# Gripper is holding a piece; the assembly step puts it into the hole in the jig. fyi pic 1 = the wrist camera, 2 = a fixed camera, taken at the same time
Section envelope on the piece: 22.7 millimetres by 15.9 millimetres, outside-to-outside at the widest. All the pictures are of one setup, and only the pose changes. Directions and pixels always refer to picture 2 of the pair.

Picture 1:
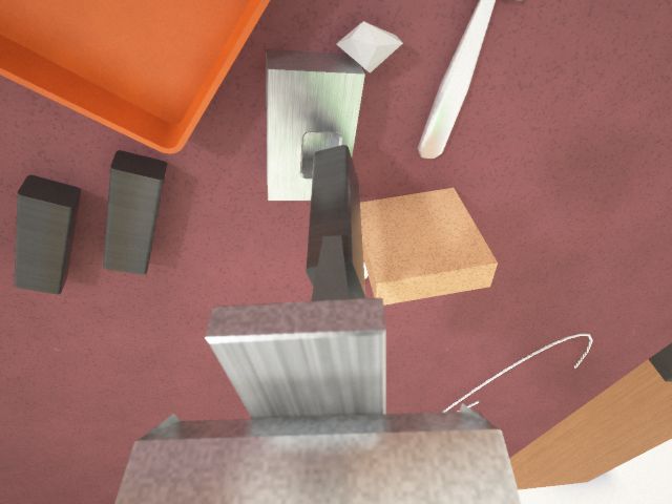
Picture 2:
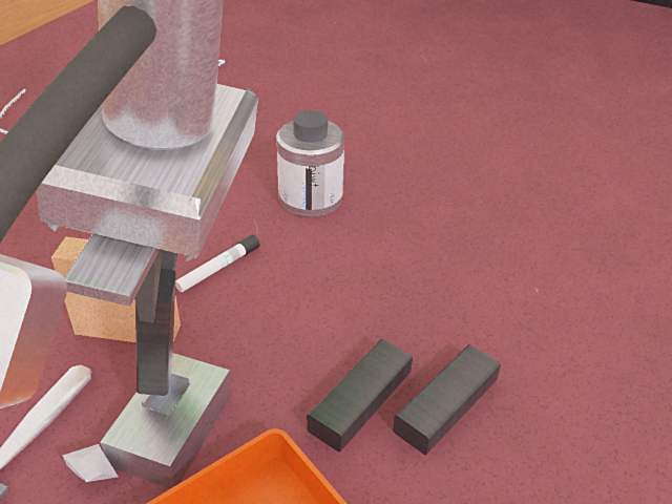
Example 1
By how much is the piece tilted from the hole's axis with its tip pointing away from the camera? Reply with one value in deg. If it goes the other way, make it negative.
+4

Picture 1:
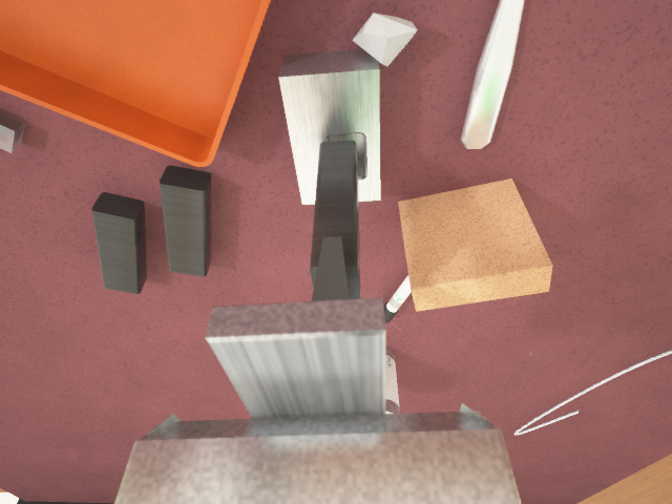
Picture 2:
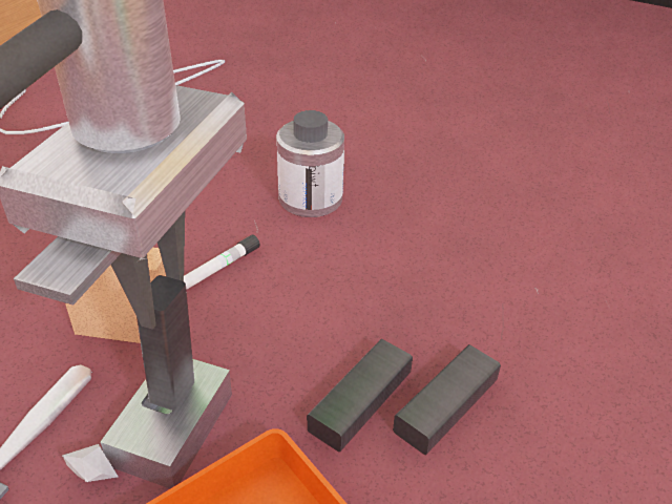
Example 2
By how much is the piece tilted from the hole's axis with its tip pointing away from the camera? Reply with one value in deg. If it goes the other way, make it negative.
-2

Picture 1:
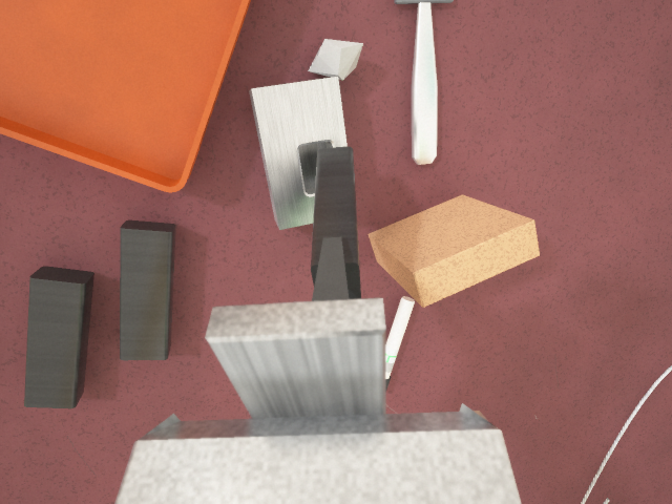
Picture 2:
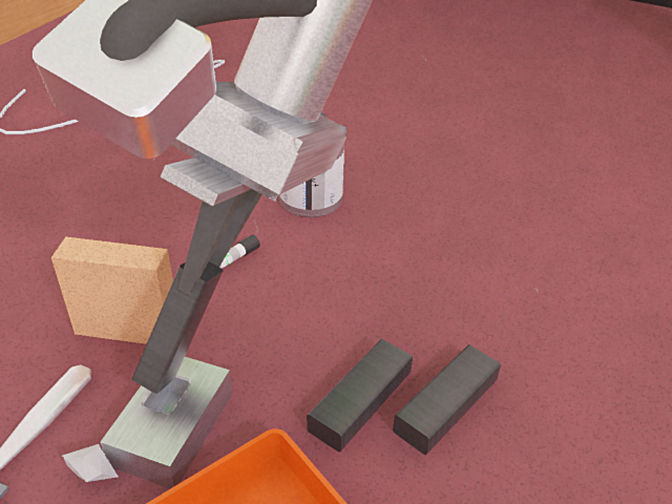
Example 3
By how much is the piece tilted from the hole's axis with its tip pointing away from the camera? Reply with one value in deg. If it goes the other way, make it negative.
-10

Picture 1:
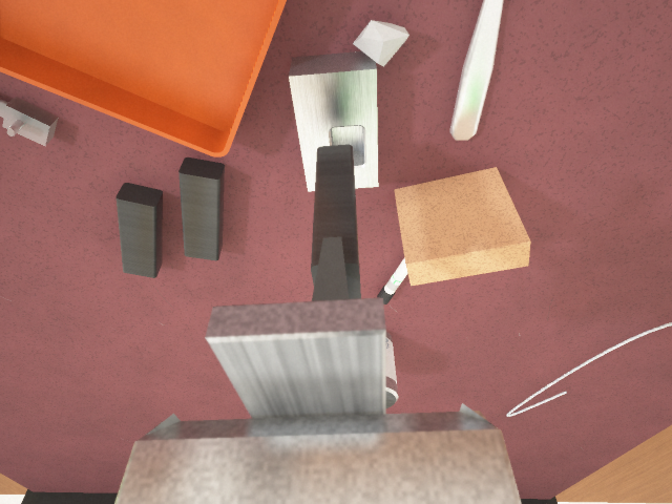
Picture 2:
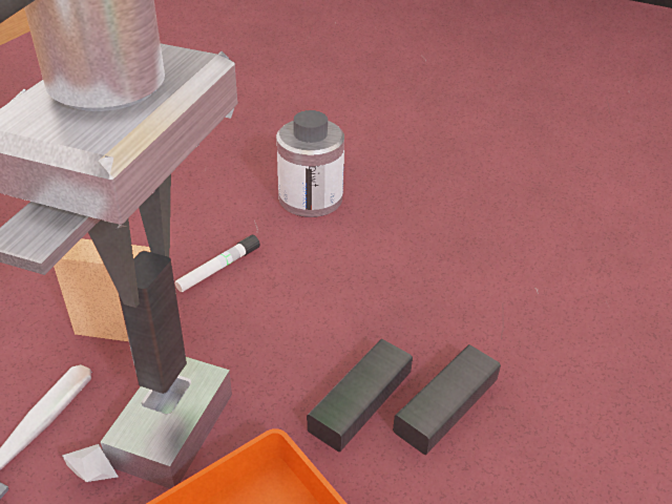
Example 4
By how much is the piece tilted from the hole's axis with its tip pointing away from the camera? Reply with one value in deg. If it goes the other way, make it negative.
-1

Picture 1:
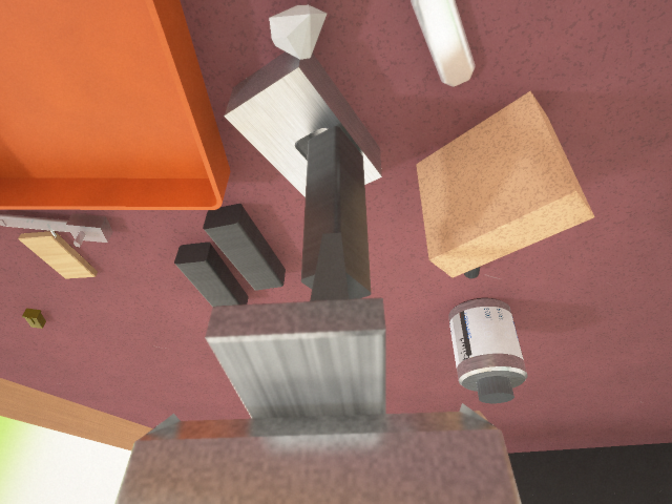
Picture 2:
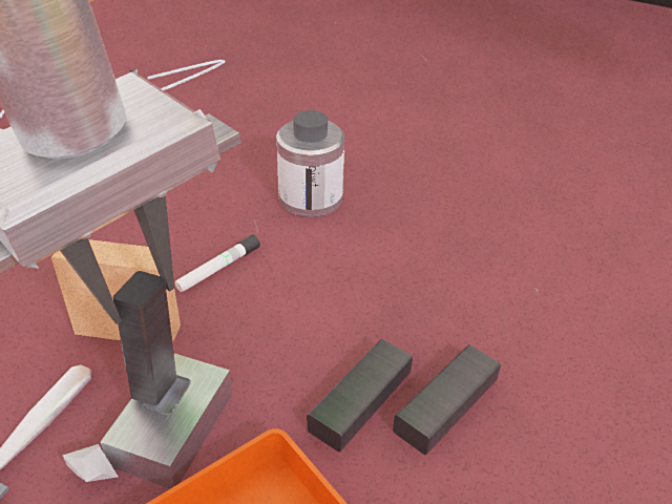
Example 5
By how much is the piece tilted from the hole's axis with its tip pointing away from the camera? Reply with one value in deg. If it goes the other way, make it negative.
-3
